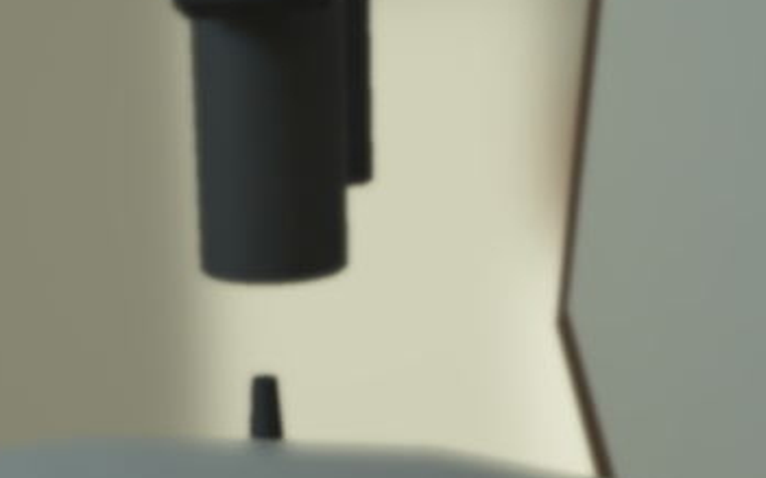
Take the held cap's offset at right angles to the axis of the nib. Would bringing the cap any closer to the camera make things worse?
Yes

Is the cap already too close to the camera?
Yes

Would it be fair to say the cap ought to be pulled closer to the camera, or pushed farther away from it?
pushed

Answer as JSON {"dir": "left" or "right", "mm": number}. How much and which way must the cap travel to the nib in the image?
{"dir": "left", "mm": 1.1}
